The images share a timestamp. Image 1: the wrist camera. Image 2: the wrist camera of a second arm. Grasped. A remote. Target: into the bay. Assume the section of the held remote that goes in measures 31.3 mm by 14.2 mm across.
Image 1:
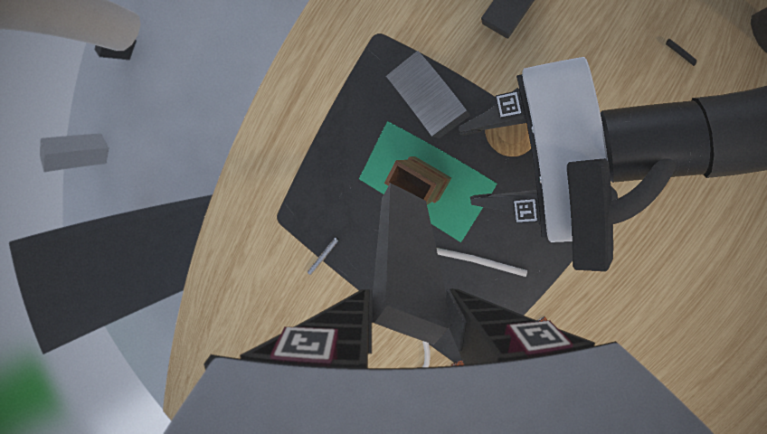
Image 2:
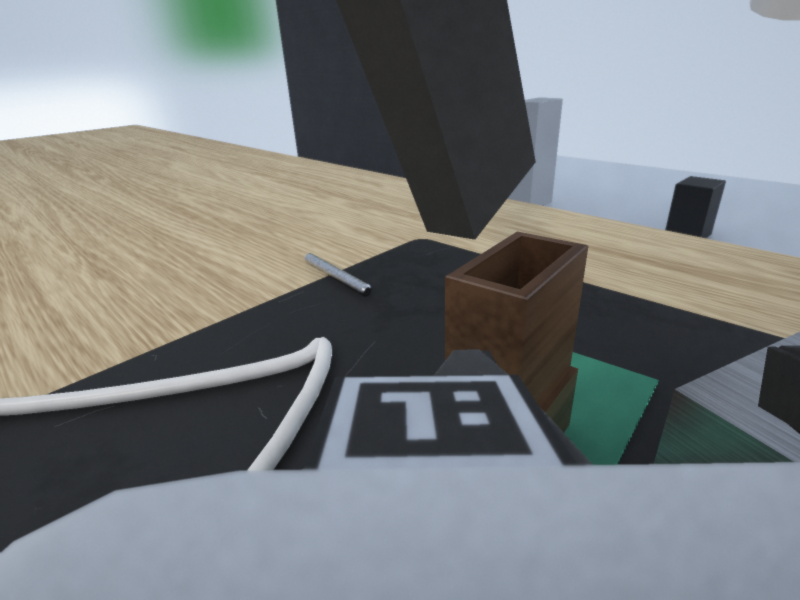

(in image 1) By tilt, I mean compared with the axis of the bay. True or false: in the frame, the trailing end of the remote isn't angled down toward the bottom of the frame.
False

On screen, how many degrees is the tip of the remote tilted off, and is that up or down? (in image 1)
20°, up

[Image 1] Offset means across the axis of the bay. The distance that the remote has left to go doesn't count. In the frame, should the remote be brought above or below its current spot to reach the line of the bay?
Above

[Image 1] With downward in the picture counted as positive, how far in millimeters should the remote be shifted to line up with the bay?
-9.5 mm

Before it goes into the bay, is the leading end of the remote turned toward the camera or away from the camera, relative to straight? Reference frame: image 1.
away

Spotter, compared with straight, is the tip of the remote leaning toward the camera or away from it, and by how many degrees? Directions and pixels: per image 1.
Away from the camera, 11°

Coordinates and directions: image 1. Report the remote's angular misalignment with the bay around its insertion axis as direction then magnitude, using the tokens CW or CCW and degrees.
CW 2

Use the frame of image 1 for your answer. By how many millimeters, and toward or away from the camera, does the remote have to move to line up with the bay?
4.2 mm toward the camera.

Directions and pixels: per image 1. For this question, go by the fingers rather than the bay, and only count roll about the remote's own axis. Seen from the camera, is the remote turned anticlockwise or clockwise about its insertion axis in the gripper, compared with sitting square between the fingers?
Clockwise

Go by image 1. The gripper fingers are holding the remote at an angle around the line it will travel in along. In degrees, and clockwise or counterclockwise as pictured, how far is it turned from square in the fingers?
26 degrees, clockwise

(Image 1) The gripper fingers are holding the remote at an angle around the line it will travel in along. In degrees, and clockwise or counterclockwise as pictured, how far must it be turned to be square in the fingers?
26 degrees, counterclockwise
